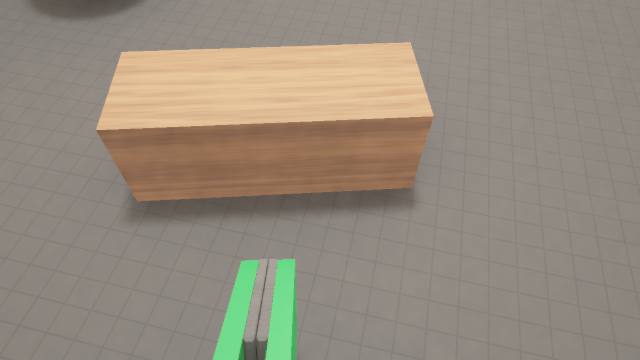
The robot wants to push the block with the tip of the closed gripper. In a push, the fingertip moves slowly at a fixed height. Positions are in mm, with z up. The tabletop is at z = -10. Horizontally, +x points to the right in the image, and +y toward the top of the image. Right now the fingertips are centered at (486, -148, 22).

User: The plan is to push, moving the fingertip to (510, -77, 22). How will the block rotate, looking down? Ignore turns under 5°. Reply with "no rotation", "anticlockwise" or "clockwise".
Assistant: anticlockwise

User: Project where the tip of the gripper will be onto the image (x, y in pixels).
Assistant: (350, 100)

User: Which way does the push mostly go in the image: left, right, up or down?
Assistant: up

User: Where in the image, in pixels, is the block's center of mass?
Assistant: (272, 122)

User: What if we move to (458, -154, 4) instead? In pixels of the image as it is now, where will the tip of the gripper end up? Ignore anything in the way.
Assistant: (173, 337)
